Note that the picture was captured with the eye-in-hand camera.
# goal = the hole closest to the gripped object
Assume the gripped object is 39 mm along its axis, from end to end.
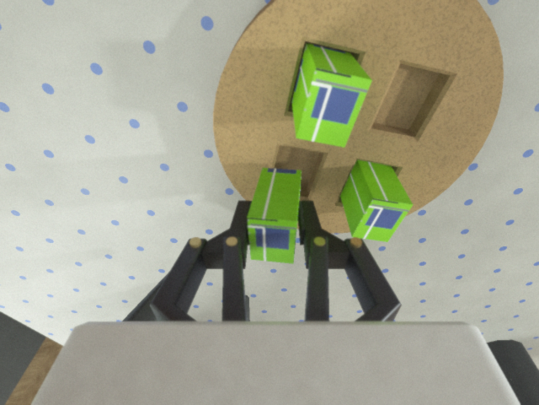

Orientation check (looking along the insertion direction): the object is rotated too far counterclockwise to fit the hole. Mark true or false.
True

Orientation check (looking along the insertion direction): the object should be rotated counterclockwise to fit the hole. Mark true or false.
False

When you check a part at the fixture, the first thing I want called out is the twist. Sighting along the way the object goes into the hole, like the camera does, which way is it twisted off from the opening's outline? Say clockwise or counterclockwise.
counterclockwise

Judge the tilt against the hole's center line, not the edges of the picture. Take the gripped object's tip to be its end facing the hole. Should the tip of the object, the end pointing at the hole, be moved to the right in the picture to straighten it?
No

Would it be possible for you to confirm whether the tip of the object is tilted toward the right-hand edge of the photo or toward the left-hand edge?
It is tilted toward the right-hand edge.

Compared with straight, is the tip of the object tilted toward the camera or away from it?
The tip is tilted 2° away from the camera.

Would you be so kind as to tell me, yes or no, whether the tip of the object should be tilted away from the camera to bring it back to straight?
No

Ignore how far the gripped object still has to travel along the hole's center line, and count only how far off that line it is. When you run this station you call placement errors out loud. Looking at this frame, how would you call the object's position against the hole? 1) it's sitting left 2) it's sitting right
1

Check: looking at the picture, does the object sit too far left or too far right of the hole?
Too far left

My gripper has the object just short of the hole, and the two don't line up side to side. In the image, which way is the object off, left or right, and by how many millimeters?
Left, 8.0 mm

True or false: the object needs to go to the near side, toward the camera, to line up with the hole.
True

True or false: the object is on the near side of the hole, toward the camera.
False

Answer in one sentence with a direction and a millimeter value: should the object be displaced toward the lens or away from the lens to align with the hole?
It should be displaced 4.0 mm toward the lens.
